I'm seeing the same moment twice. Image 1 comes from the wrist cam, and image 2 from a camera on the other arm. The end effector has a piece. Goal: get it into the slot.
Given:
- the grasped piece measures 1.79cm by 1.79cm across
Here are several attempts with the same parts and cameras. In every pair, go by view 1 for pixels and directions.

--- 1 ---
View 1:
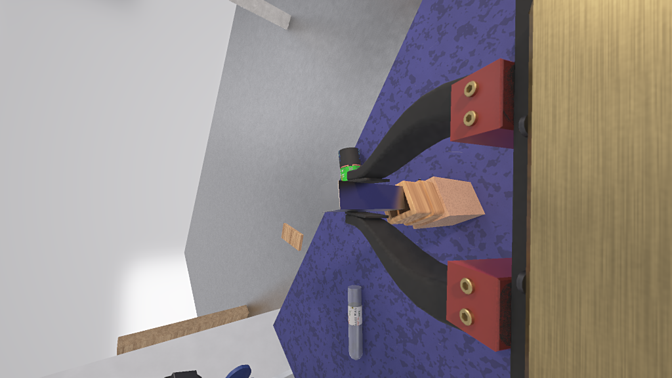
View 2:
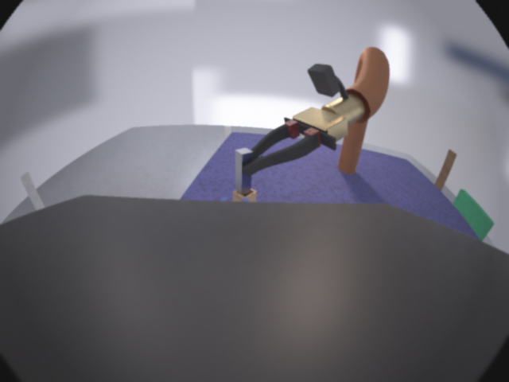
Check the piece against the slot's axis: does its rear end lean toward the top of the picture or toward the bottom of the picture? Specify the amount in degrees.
0 degrees

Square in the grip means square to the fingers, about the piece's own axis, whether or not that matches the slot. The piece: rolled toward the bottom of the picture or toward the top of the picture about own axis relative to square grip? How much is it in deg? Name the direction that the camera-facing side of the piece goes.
Up, 9 degrees

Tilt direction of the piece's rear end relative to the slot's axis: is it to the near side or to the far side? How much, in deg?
0 degrees

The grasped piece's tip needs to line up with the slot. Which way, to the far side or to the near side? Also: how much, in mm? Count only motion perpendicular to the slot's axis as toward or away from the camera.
Near side, 1.5 mm

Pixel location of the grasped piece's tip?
(394, 199)

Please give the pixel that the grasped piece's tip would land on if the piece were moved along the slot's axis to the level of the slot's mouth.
(394, 199)

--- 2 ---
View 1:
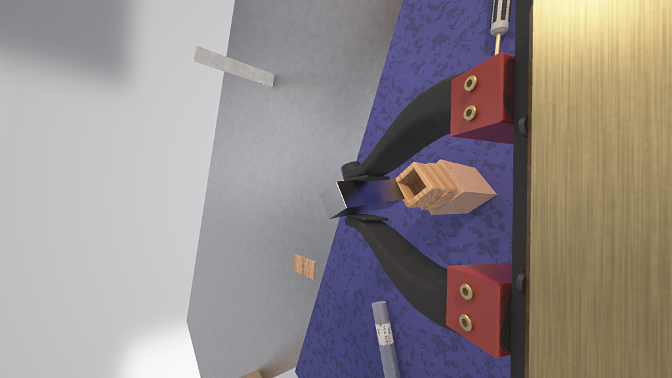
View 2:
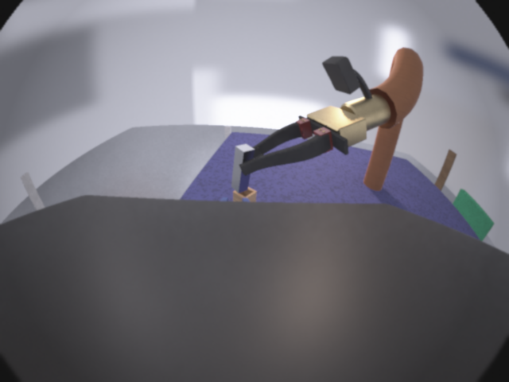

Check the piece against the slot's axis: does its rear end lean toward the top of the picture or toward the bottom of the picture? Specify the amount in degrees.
Down, 5 degrees

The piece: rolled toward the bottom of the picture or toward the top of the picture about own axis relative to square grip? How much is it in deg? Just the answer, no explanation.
Up, 27 degrees

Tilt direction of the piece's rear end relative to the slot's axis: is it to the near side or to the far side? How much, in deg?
Near side, 5 degrees

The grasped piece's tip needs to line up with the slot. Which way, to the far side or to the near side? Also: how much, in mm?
Near side, 9.4 mm

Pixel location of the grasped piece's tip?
(391, 193)

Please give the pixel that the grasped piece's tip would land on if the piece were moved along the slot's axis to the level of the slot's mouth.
(400, 193)

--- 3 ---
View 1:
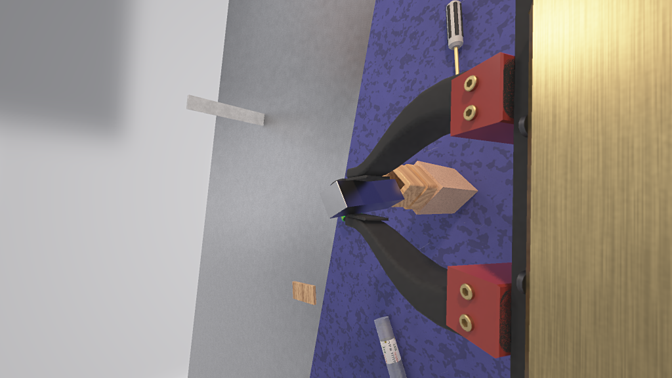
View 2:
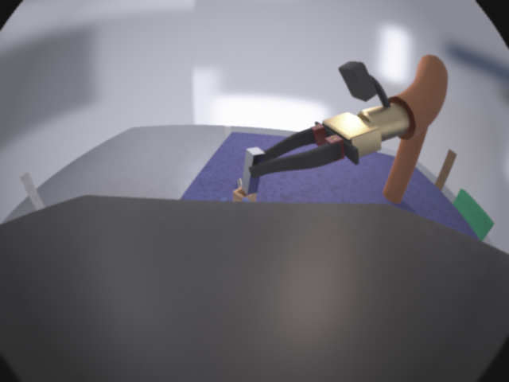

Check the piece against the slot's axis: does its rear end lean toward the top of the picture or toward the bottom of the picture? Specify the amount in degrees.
Down, 5 degrees

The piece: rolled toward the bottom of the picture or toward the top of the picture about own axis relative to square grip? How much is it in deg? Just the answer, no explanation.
Up, 28 degrees

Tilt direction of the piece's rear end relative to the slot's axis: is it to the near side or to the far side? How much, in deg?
Near side, 5 degrees

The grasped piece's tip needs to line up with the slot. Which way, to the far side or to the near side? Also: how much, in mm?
Far side, 6.7 mm

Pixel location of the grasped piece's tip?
(391, 194)

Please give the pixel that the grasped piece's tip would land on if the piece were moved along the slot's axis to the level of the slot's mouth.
(396, 194)

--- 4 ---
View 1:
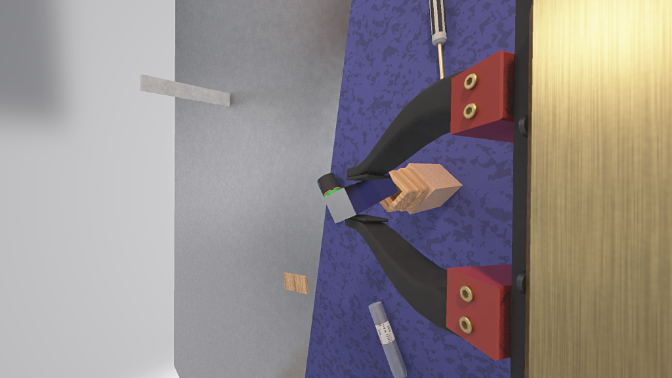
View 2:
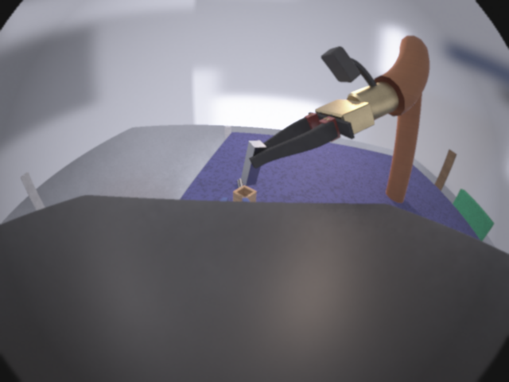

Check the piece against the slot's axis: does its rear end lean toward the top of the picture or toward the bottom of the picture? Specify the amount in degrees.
Down, 9 degrees

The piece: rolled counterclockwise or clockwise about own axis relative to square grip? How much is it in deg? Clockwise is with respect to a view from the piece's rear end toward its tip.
Counterclockwise, 23 degrees

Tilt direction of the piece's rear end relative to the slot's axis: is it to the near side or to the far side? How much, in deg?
Near side, 8 degrees

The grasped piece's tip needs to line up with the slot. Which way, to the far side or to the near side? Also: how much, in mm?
Far side, 6.0 mm

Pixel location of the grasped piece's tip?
(384, 185)

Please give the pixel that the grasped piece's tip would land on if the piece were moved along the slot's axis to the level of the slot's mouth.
(393, 184)

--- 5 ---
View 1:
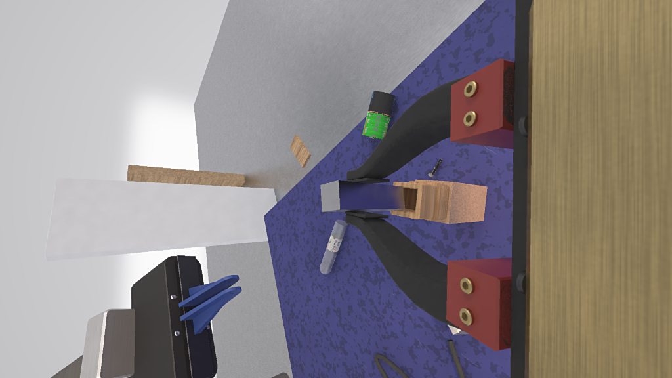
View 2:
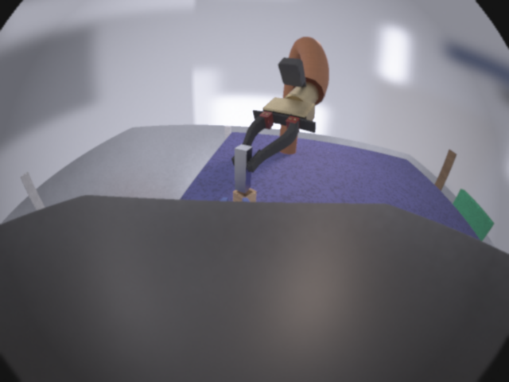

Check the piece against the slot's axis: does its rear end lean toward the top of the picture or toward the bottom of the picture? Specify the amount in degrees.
0 degrees

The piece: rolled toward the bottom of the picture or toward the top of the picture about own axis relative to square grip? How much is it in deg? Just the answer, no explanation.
Up, 8 degrees

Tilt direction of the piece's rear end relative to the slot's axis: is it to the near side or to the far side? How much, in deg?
0 degrees

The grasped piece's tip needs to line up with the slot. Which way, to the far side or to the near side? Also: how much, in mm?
Near side, 5.0 mm

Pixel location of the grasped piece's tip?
(394, 198)

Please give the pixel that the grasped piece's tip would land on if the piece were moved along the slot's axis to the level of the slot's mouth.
(400, 199)

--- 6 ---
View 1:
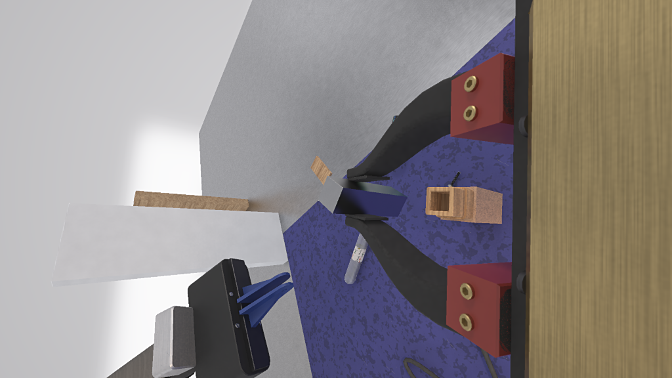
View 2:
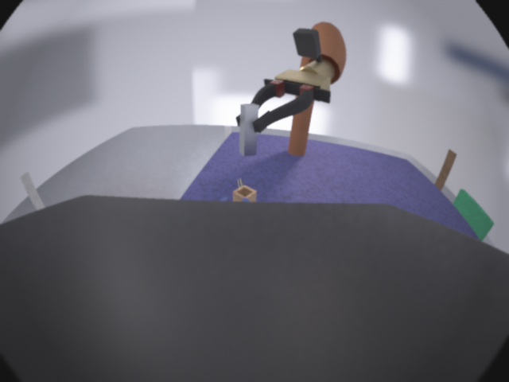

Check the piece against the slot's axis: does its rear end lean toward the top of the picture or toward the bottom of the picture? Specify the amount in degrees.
0 degrees

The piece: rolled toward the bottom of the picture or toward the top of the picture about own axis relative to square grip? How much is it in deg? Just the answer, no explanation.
Down, 26 degrees

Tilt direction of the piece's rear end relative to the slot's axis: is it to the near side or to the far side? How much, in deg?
0 degrees

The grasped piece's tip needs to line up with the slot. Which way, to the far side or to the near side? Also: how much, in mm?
Near side, 1.9 mm

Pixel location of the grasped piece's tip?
(394, 201)

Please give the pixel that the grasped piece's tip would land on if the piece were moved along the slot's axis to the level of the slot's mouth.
(436, 206)
